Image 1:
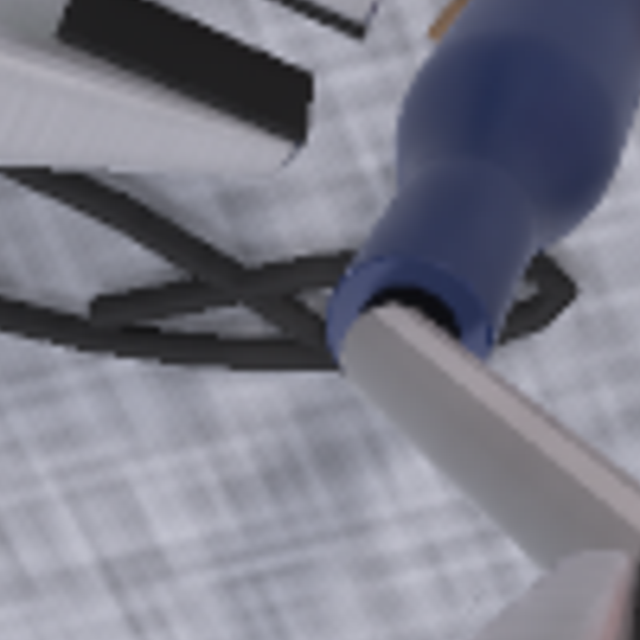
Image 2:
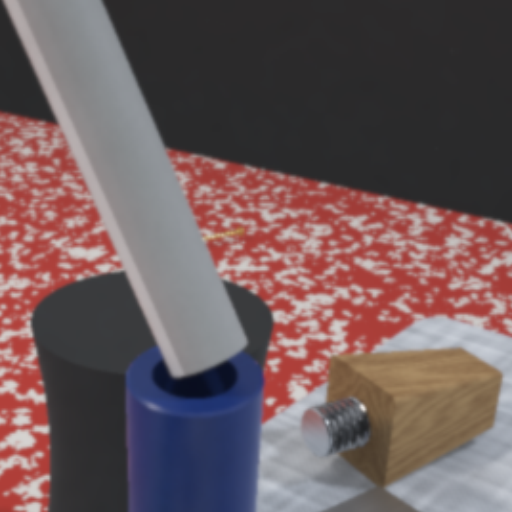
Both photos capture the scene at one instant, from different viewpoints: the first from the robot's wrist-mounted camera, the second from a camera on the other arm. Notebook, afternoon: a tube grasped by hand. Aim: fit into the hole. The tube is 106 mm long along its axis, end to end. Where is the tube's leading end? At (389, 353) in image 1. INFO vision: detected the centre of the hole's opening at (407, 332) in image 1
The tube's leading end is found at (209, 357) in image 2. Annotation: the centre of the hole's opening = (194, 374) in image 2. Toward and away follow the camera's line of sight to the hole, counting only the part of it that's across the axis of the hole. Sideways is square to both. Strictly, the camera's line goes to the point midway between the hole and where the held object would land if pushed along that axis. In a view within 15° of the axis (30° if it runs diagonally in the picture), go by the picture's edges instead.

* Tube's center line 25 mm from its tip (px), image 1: (466, 419)
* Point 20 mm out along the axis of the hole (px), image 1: (362, 419)
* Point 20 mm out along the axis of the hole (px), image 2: (197, 231)
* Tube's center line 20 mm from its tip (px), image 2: (144, 210)
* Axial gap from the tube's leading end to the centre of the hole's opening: 2.8 mm
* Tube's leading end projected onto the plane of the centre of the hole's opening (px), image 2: (208, 376)
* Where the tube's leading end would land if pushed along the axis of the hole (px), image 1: (395, 342)
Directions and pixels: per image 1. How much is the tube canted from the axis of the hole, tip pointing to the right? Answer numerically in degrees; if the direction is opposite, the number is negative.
-21
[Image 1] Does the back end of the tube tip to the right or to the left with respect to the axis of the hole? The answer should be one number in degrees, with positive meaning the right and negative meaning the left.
+21
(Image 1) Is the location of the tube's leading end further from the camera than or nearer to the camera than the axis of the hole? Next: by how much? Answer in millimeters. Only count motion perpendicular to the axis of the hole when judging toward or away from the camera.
1.7 mm further
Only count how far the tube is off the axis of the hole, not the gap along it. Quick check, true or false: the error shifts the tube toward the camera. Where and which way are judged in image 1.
False
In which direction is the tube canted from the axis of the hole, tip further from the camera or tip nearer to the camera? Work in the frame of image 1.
Further
